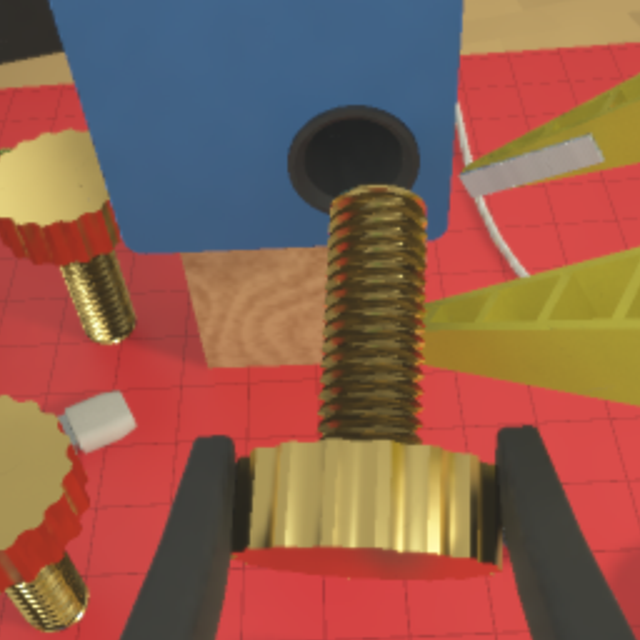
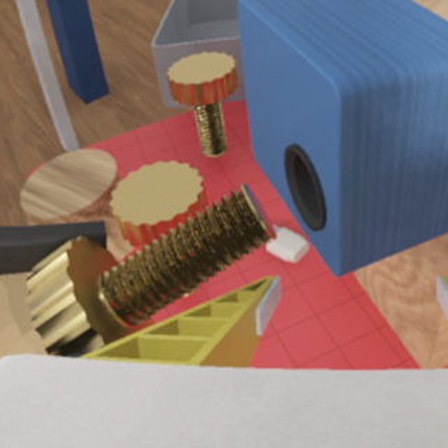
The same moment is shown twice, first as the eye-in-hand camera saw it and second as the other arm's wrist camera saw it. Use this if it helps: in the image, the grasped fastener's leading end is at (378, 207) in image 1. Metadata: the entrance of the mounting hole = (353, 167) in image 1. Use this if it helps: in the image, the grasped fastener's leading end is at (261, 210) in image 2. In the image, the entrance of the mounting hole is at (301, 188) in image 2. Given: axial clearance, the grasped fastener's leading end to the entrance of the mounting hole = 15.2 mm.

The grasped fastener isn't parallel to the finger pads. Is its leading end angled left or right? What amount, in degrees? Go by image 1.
right, 4°
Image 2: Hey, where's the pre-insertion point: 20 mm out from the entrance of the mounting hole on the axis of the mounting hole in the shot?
(241, 209)
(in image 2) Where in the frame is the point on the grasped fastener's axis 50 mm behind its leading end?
(126, 295)
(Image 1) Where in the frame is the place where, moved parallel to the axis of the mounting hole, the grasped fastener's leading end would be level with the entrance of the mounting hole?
(375, 159)
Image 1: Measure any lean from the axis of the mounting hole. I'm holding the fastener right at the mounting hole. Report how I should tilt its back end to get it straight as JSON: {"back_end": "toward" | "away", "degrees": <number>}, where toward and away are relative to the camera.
{"back_end": "toward", "degrees": 21}
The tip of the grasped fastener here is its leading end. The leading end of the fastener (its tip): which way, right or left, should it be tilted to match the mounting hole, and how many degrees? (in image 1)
Left, 5°
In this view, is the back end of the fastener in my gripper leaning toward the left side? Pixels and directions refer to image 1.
Yes
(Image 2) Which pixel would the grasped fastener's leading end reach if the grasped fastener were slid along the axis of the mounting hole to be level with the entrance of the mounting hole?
(308, 193)
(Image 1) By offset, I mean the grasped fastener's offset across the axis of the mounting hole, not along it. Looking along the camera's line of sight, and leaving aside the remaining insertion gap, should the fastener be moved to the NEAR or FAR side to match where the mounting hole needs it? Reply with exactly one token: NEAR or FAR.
FAR
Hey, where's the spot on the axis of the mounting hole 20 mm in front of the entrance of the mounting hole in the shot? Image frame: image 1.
(355, 230)
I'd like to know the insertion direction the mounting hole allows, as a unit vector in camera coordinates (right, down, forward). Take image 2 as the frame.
[0.87, -0.34, 0.35]
